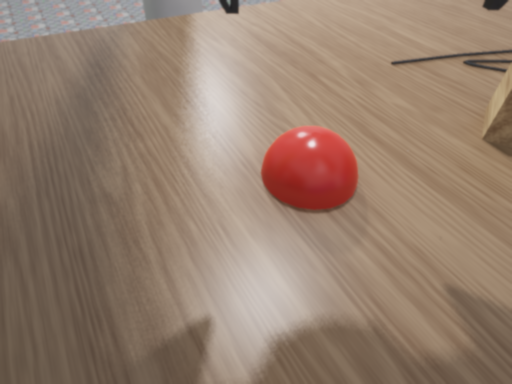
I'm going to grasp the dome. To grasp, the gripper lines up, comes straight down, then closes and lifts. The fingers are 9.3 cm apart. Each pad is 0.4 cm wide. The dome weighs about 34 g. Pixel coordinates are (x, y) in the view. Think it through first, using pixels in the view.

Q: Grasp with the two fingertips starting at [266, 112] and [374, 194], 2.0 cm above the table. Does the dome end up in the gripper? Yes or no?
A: Way in: clear.
The fingers overlap it by 1.0 cm from their tips.
They meet a corner or a slope.
That's too steep for friction to hold.
Answer: No
